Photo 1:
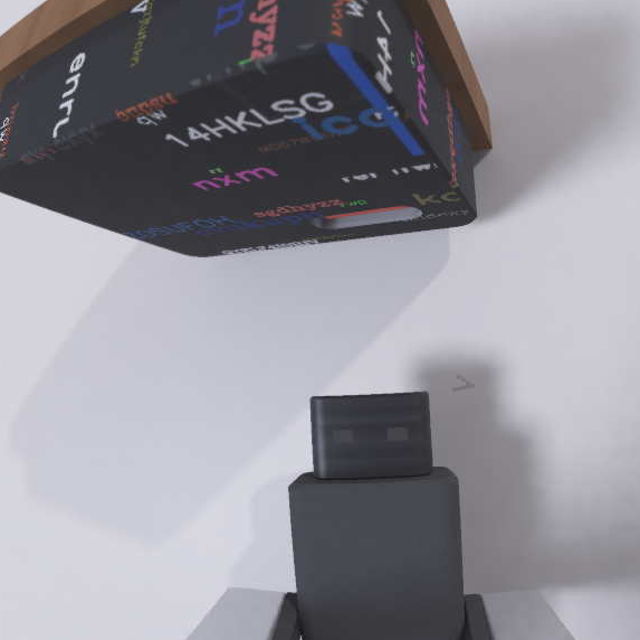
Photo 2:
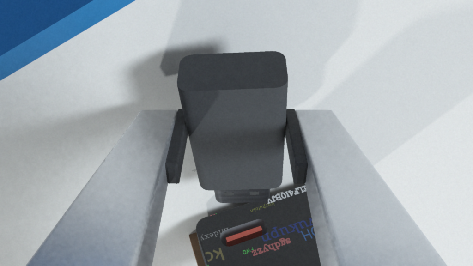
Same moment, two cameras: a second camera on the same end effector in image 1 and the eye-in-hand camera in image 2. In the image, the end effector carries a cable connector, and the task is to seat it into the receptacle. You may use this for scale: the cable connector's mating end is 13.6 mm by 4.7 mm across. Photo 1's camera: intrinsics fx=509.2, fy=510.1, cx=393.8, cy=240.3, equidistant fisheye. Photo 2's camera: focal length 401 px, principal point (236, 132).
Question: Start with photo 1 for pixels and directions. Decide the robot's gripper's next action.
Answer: Turn the cable connector 20 degrees counterclockwise, as seen from its rear end. Shift the cable connector 0.7 mm to the far side. Then push it straight in.
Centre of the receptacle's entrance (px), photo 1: (364, 218)
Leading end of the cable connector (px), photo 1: (368, 394)
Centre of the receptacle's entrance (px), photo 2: (244, 232)
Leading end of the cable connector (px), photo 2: (242, 194)
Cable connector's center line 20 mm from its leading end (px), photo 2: (238, 145)
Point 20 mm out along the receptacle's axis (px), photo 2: (243, 195)
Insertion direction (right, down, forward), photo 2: [0.03, 0.66, 0.75]
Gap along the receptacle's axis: 21.2 mm
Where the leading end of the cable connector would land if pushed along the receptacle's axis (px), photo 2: (243, 234)
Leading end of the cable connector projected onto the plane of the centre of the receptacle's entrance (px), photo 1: (365, 216)
